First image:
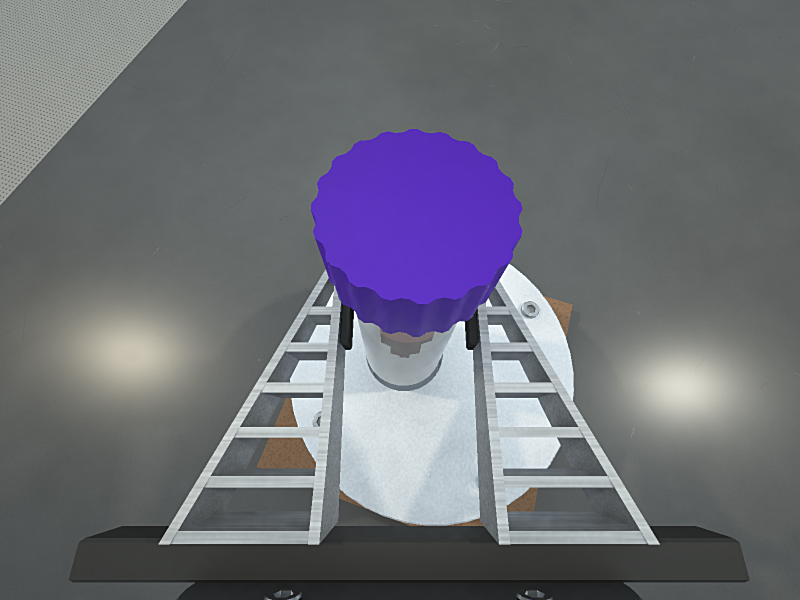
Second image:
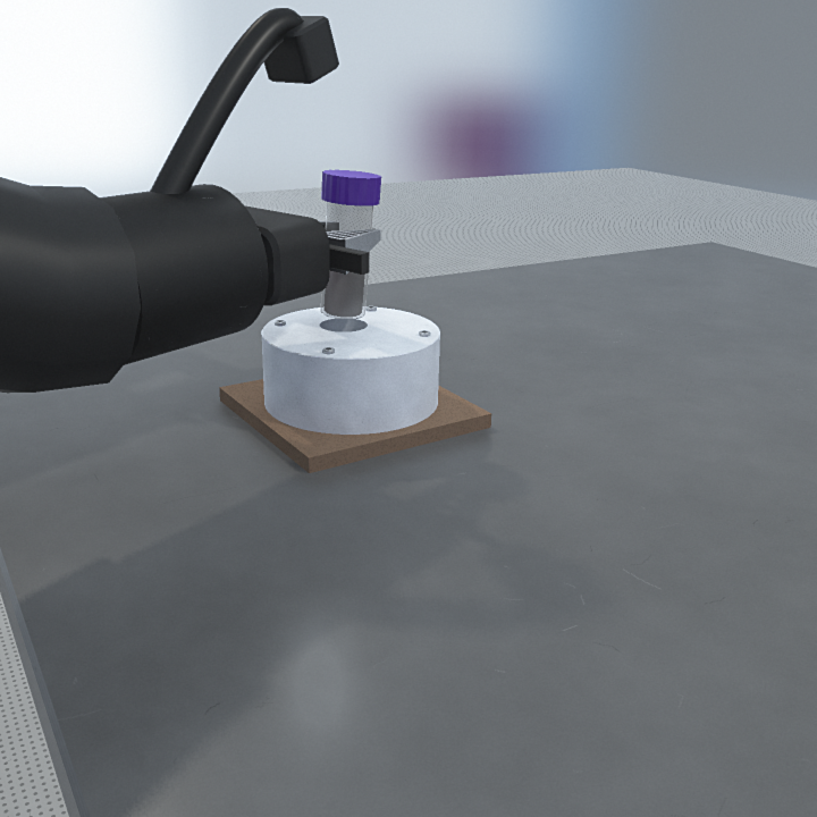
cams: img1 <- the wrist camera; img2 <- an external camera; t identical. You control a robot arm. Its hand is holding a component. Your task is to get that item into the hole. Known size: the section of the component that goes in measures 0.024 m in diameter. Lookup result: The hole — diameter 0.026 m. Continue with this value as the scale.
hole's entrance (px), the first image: (404, 351)
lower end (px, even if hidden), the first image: (403, 348)
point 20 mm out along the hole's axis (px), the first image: (403, 337)
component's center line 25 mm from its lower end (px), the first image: (406, 322)
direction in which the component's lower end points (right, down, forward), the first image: [-0.04, 0.41, 0.91]
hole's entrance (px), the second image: (343, 324)
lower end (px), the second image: (342, 313)
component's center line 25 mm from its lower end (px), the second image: (345, 267)
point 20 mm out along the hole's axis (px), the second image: (343, 288)
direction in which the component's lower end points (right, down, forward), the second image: [-0.09, 0.93, 0.35]
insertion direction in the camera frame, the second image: [-0.02, 0.93, 0.37]
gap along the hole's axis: 6.1 mm
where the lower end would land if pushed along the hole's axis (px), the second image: (342, 324)
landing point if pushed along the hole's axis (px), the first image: (403, 352)
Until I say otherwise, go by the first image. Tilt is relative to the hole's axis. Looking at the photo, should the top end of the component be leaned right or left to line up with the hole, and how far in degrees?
Left, 2°
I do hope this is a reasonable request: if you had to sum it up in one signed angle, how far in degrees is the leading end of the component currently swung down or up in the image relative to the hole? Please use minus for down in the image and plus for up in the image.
-3°
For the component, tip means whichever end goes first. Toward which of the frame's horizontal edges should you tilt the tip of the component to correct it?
Toward the top edge
